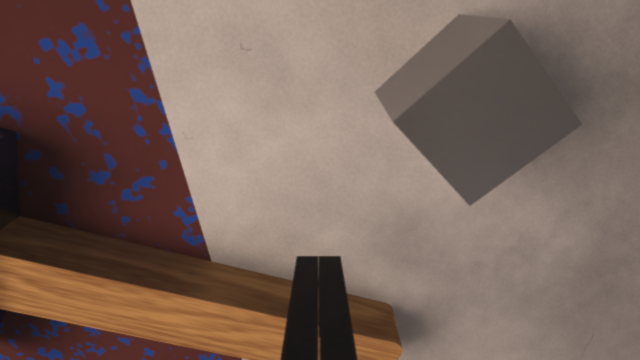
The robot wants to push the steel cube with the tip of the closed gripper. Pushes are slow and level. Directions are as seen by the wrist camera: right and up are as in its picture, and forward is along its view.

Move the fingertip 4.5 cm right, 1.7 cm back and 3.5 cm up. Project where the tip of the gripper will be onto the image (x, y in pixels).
(476, 157)

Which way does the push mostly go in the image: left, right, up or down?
right

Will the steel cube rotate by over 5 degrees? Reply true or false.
true

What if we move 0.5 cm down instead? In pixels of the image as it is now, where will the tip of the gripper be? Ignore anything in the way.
(318, 282)
